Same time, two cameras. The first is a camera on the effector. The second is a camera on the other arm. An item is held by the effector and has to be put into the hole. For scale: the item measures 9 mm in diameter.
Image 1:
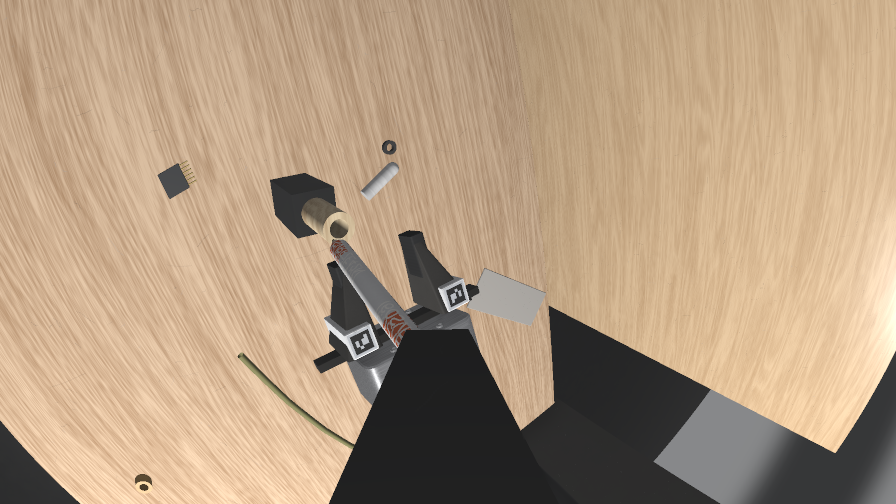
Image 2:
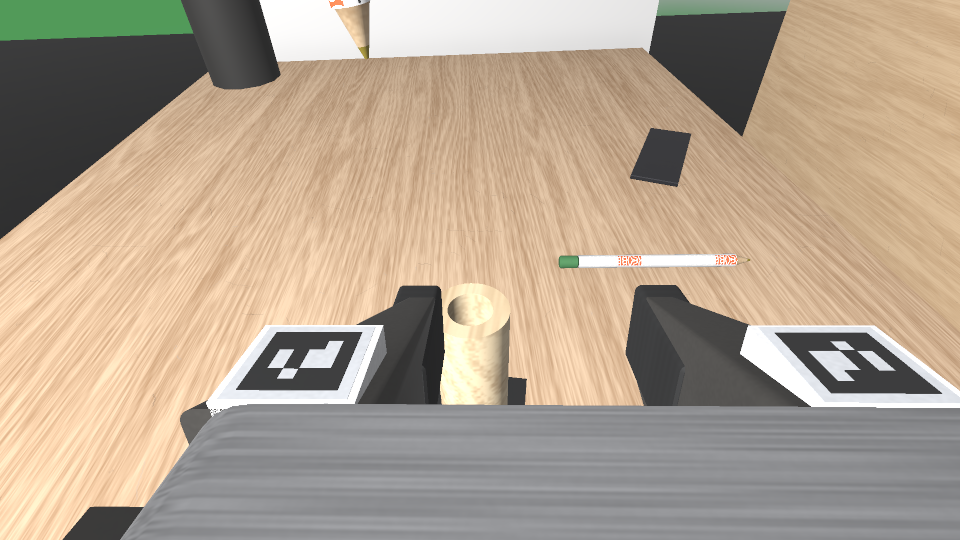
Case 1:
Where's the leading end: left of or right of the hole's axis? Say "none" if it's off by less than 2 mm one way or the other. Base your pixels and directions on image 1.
left

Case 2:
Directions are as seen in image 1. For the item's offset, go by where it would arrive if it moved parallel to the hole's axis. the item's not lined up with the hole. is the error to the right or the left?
to the left

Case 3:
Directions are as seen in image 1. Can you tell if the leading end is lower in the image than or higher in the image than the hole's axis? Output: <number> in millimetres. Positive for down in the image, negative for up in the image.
-14.6

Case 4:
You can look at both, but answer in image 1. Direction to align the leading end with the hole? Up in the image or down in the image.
down

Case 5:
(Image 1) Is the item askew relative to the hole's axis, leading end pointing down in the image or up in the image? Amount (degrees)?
up, 4 degrees

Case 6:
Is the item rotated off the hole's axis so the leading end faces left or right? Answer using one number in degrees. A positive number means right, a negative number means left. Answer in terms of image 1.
+6

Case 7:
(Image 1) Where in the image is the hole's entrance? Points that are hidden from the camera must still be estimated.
(339, 228)

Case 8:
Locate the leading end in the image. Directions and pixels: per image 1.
(333, 240)

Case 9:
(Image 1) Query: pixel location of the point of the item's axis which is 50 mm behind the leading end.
(368, 287)

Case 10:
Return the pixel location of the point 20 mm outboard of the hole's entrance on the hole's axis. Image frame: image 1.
(351, 237)

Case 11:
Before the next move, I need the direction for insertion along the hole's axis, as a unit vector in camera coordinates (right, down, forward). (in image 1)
[-0.57, -0.29, 0.77]

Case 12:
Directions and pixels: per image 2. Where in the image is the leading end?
(366, 58)

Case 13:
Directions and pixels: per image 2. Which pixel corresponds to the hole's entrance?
(470, 309)

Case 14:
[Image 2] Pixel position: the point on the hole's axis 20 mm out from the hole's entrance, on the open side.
(467, 249)

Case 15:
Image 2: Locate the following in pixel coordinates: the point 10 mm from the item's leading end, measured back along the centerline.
(353, 8)

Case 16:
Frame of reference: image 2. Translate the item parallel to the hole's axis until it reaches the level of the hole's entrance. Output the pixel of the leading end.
(400, 266)

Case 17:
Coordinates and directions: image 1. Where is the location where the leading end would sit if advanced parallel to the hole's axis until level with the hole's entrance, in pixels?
(299, 212)
